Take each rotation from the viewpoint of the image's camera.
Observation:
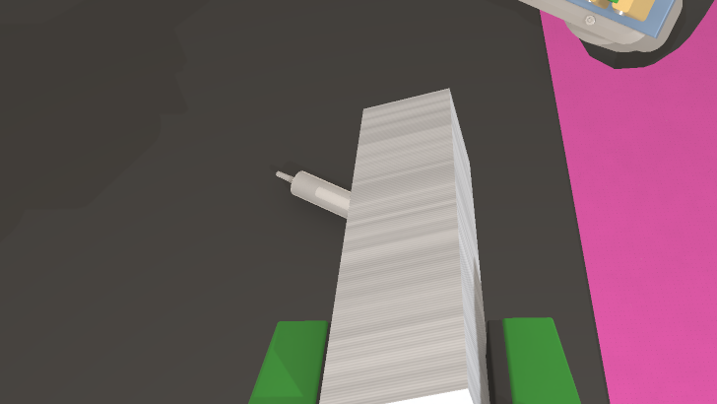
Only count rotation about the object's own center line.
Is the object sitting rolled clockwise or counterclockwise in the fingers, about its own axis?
Counterclockwise
